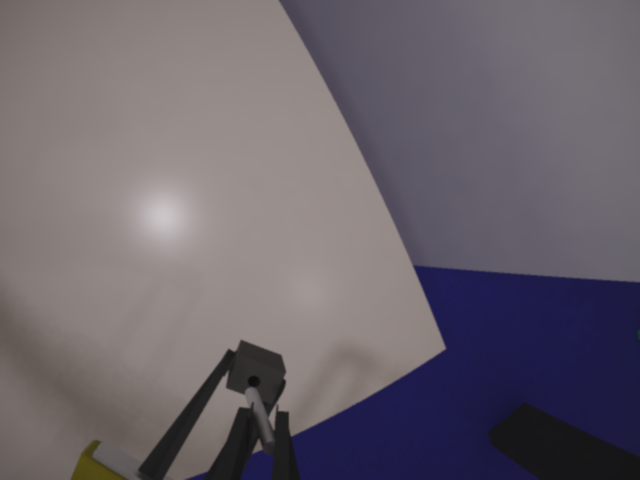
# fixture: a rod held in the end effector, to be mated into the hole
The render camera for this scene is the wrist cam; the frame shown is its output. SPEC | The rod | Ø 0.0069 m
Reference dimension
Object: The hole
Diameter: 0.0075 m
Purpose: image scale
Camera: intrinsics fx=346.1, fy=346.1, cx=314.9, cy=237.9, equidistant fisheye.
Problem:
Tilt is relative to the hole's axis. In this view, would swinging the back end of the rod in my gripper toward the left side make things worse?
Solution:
No

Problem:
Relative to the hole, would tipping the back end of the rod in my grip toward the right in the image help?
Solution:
No

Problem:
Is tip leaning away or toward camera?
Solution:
toward

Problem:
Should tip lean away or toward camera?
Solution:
away

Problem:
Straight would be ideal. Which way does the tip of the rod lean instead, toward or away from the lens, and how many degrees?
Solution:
Toward the lens, 4°

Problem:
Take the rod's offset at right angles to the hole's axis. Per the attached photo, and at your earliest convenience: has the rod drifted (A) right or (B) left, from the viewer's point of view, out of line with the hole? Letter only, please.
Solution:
B

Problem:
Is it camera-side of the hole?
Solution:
Yes.
